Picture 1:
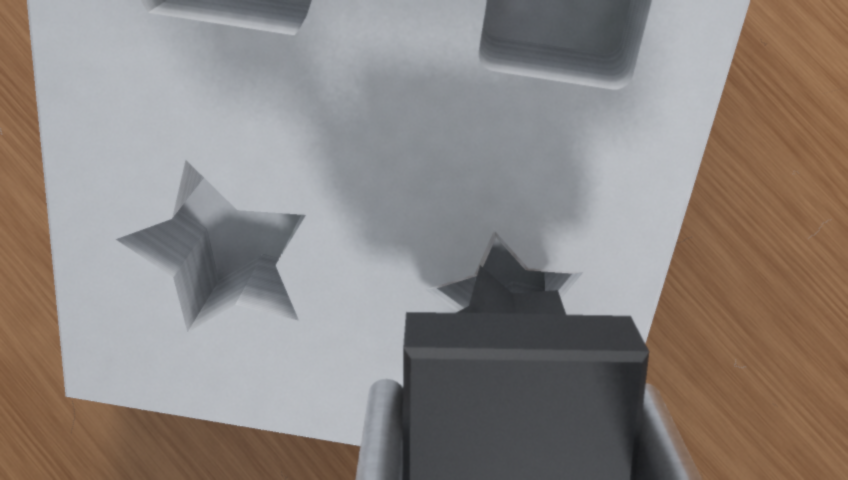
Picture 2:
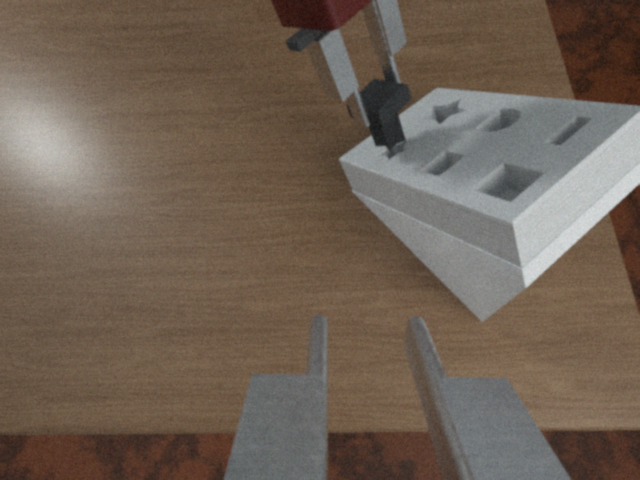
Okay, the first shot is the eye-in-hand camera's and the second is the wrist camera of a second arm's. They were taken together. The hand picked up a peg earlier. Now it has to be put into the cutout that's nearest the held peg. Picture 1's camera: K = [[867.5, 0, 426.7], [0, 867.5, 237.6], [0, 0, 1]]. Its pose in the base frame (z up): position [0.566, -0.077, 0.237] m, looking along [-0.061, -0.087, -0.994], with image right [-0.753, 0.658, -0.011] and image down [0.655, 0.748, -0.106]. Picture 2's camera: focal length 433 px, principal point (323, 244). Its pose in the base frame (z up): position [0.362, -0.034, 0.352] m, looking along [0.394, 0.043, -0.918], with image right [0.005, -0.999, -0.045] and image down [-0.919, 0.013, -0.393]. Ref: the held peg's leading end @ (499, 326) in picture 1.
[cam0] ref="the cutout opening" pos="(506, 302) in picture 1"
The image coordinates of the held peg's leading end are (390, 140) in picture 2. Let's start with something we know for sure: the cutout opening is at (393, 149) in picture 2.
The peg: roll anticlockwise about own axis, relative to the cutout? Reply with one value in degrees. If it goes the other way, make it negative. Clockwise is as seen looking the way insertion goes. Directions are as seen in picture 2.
7
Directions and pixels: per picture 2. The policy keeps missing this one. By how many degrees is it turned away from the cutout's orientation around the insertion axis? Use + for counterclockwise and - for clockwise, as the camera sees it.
7°
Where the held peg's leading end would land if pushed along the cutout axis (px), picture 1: (500, 305)
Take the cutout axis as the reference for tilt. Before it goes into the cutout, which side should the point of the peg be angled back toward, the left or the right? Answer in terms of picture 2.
It should be angled back toward the right.
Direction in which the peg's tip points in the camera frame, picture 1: [0.01, -0.33, 0.94]
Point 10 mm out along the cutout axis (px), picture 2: (389, 137)
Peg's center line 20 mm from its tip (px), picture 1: (508, 383)
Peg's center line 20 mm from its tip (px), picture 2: (383, 118)
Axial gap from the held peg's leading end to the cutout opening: 6.9 mm
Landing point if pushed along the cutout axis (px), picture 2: (393, 148)
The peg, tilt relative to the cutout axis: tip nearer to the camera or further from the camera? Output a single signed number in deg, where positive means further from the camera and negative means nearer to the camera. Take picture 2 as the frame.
10
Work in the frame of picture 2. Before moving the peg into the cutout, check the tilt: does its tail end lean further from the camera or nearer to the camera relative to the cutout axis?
Nearer
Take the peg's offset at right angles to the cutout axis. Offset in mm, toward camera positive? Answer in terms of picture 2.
-1.2 mm
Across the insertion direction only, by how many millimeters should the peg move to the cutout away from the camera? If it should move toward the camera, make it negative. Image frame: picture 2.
-1.2 mm
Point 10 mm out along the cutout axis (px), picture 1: (505, 334)
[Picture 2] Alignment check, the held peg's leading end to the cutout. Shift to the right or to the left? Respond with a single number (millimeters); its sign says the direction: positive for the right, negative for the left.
-0.5
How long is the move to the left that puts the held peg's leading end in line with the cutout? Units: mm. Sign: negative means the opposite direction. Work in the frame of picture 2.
0.5
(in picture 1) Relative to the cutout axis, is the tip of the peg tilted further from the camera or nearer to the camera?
Further
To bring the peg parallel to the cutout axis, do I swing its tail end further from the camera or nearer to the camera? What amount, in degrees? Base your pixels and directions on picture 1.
9° further
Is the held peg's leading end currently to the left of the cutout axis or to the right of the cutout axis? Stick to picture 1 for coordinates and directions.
Left
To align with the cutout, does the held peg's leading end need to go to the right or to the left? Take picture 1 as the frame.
Right
